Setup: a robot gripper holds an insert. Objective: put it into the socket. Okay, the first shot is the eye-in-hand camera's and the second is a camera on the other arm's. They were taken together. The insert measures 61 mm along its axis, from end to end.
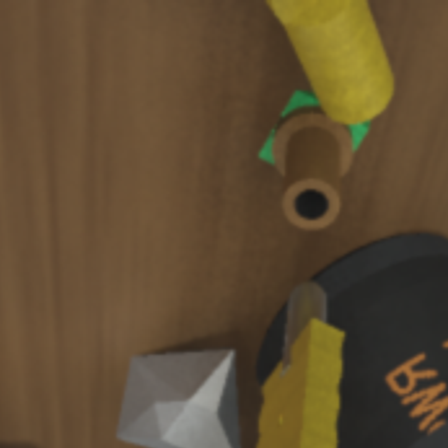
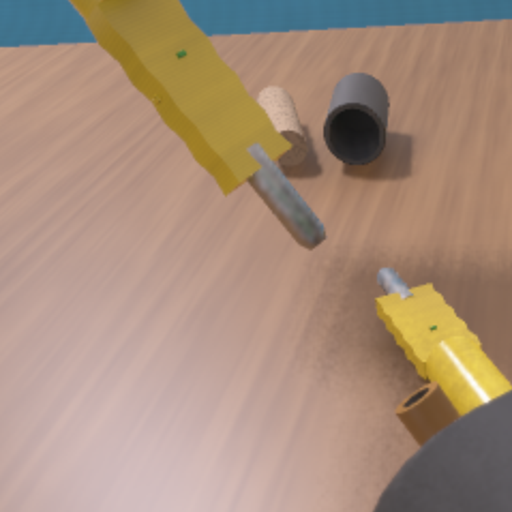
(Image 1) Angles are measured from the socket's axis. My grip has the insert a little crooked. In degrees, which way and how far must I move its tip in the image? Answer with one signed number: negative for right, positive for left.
2°

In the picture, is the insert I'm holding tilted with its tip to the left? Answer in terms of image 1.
No

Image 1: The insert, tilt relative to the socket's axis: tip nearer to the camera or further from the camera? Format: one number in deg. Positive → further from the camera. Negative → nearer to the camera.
-2

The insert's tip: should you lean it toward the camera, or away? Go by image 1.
away

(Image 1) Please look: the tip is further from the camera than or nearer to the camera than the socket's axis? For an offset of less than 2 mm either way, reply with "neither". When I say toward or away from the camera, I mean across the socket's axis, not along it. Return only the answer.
nearer
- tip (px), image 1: [309, 290]
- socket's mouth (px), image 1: [311, 204]
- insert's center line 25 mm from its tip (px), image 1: [295, 433]
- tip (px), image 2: [318, 244]
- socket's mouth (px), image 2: [416, 397]
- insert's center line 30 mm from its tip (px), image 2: [173, 63]
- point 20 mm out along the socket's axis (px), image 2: [336, 288]
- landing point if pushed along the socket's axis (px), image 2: [421, 386]
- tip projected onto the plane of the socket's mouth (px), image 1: [312, 173]

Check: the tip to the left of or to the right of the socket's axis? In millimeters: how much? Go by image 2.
right, 1.7 mm

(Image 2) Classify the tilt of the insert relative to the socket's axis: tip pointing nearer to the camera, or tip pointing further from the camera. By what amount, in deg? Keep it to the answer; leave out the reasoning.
further, 1°
